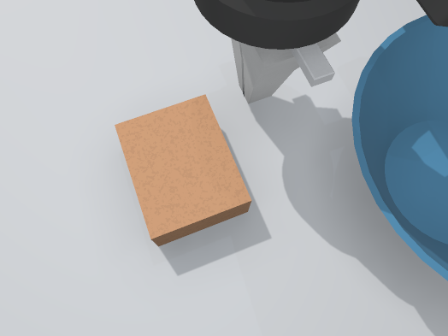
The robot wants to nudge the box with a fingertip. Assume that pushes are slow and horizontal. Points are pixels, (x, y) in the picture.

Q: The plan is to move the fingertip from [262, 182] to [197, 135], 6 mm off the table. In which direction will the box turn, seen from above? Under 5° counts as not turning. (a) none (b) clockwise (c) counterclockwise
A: c
